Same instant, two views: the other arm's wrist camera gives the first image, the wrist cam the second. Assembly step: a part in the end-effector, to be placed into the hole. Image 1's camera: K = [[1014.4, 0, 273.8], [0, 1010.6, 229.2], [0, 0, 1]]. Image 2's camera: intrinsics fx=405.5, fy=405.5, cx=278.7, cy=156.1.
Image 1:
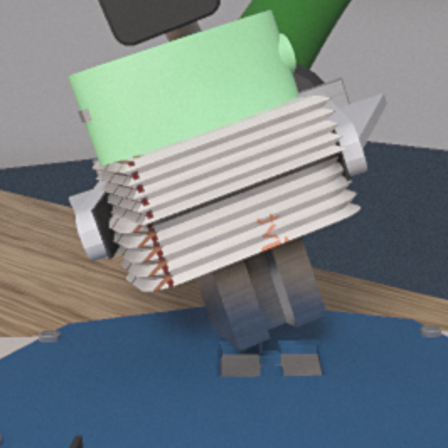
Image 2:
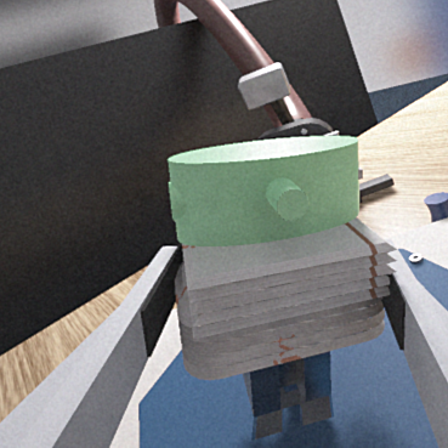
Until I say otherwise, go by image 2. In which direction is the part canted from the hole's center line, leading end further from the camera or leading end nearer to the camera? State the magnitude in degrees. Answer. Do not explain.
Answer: 7 deg further
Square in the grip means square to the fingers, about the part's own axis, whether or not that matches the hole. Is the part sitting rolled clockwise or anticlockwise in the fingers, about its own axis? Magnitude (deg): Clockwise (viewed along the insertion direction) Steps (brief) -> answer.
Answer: Across its leading end, its midline runs from (247, 387) to (315, 369)
Square in the fingers, that would run from (246, 379) to (317, 377)
So it's rolled about 17° anticlockwise
Final answer: 17 deg anticlockwise
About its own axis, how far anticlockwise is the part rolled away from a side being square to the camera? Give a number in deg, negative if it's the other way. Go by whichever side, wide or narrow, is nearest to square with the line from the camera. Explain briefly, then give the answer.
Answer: Across its leading end, its midline runs from (247, 387) to (315, 369)
Square to the camera, that would run from (246, 380) to (317, 375)
So it's rolled about 14° anticlockwise
Final answer: 14
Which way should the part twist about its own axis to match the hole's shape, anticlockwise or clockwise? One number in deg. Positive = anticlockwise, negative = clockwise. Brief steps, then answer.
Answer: Across its leading end, its midline runs from (247, 387) to (315, 369)
Matched to the hole, that would run from (246, 379) to (317, 377)
So it's rolled about 17° anticlockwise
Final answer: -17
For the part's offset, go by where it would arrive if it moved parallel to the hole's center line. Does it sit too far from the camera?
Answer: No.
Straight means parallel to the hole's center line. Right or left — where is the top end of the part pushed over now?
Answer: It is pushed over to the right.
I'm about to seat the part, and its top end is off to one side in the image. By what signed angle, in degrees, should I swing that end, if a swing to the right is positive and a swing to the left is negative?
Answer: -17°
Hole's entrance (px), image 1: (271, 357)
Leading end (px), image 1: (269, 325)
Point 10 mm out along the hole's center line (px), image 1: (270, 319)
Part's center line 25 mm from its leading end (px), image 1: (238, 234)
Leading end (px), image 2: (282, 378)
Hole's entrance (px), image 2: (289, 392)
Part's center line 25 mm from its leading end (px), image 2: (278, 309)
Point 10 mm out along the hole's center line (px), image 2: (279, 368)
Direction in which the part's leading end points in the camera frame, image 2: [0.05, 0.97, 0.24]
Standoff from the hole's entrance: 7.9 mm
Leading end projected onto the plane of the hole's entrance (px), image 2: (290, 397)
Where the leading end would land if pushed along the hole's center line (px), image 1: (269, 354)
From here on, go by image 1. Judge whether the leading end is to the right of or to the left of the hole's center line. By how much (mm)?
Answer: 0.4 mm left
